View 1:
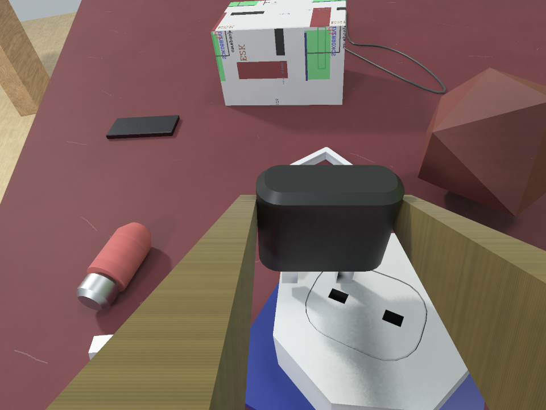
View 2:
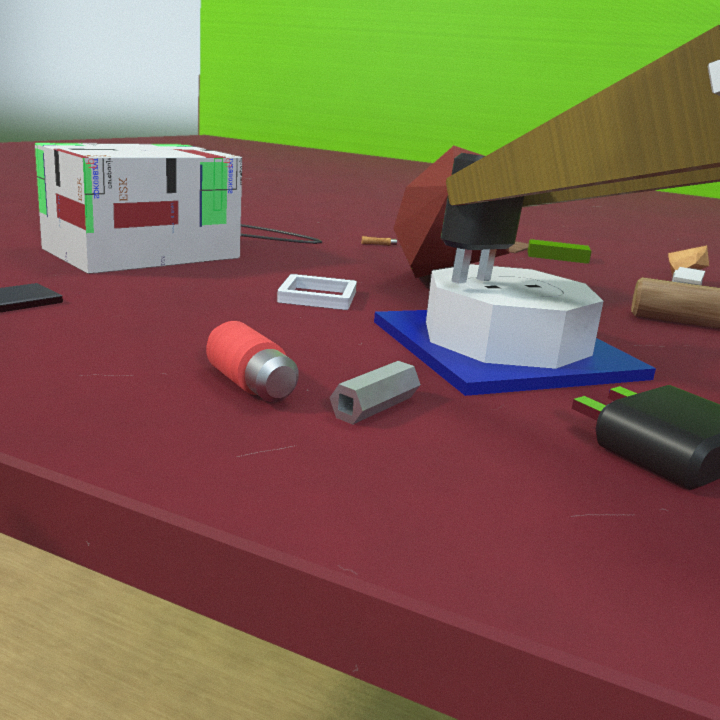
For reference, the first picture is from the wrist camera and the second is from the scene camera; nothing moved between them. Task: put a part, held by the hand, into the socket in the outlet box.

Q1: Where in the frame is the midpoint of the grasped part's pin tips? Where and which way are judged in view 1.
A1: (316, 279)
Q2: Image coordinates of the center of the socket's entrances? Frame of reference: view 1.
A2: (364, 306)
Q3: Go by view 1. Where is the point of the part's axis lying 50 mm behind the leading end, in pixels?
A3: (328, 189)
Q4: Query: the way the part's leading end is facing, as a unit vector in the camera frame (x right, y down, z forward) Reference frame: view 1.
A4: [0.00, 0.71, 0.70]
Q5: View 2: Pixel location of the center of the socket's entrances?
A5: (513, 286)
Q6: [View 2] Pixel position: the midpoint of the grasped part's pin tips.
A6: (471, 281)
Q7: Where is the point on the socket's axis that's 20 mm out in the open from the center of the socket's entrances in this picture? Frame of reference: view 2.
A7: (519, 243)
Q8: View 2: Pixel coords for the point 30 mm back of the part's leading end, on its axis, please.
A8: (483, 215)
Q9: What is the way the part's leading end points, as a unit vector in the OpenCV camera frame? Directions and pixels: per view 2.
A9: [-0.14, 0.95, 0.28]
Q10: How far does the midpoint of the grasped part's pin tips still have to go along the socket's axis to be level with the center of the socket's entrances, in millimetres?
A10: 2 mm
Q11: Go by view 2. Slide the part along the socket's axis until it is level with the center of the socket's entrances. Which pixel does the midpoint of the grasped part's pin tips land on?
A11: (470, 286)
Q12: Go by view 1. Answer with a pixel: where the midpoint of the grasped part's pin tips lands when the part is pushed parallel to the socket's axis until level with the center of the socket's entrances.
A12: (316, 283)
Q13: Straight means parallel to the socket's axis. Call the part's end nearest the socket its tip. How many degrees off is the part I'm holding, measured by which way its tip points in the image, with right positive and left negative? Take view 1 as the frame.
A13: -5°
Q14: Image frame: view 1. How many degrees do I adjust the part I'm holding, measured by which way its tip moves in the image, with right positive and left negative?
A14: 5°
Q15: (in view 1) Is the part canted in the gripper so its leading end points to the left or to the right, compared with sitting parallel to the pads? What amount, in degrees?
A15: 0°
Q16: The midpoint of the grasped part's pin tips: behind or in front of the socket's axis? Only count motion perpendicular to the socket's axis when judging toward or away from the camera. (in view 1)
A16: behind
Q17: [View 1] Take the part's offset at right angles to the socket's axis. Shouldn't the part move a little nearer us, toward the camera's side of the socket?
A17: Yes
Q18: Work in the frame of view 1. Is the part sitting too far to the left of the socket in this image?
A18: Yes
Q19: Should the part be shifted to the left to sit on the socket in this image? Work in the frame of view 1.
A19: No
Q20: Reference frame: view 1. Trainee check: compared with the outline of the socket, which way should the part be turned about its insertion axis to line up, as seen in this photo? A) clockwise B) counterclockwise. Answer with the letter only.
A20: A
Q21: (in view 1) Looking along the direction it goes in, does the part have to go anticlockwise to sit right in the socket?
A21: No
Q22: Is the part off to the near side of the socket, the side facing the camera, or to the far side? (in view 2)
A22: near
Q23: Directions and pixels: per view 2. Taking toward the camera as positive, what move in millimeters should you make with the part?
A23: -10 mm
